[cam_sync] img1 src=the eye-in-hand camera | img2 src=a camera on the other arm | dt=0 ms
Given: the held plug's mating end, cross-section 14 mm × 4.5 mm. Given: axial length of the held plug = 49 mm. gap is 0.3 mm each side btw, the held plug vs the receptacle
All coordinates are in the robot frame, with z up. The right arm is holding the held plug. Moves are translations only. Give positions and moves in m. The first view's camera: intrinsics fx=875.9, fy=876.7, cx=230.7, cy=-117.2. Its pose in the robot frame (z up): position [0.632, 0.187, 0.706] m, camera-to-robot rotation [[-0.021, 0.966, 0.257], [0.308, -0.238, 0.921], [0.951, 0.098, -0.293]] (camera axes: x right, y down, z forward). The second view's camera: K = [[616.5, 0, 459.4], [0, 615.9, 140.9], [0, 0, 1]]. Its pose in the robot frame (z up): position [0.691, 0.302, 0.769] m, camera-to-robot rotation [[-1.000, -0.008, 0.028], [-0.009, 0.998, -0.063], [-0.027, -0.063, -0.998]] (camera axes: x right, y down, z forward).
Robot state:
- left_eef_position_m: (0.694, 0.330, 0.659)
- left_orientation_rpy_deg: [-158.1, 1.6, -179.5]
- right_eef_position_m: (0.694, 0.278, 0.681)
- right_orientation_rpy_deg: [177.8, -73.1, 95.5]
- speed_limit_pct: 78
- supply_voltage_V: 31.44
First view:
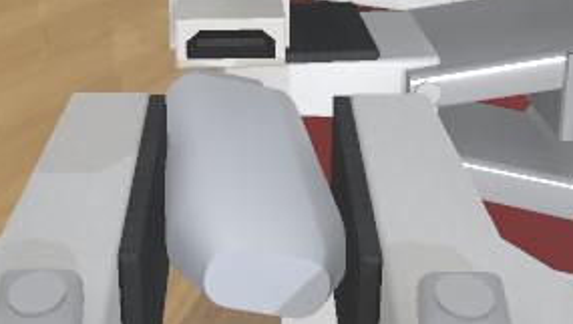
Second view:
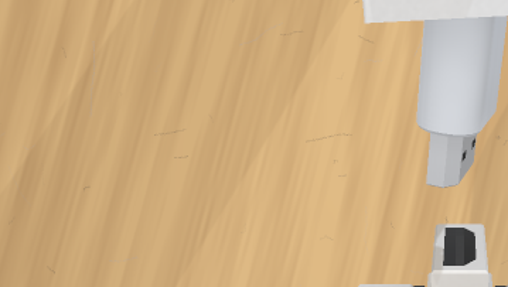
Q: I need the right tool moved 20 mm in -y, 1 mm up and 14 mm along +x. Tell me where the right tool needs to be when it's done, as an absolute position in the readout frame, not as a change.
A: (0.708, 0.258, 0.682)
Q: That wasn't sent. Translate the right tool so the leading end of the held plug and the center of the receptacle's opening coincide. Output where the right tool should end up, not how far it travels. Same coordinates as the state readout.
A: (0.693, 0.290, 0.678)
